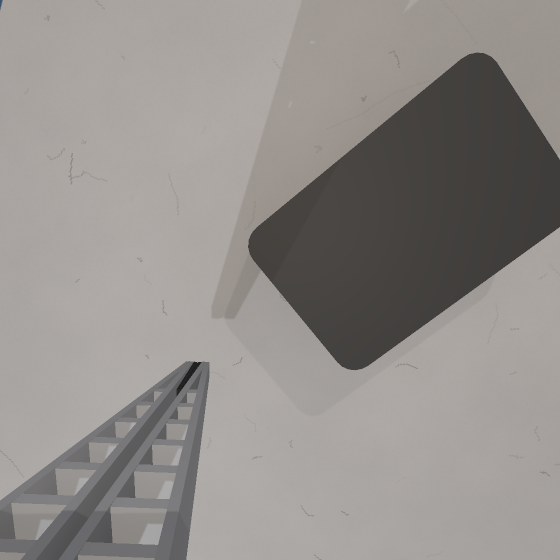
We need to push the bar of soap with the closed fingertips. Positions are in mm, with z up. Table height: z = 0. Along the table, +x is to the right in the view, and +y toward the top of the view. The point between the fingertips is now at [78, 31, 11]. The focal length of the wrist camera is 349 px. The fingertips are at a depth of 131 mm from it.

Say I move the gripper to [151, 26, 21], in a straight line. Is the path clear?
Yes

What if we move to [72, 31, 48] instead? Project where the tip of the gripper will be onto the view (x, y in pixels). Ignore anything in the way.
[141, 425]

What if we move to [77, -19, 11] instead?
[201, 483]

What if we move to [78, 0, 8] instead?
[203, 437]
